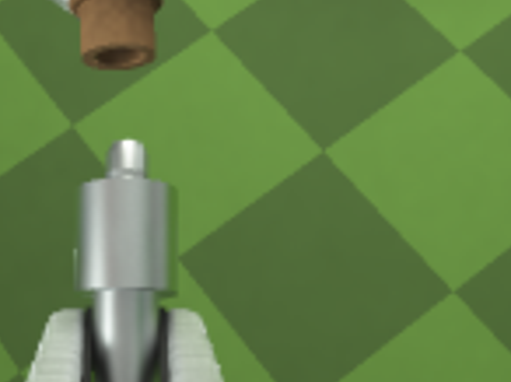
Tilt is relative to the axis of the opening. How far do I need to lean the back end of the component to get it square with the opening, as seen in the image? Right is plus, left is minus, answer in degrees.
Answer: 3.7°
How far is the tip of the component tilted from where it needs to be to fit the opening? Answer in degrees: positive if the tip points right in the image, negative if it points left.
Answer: +3.7°
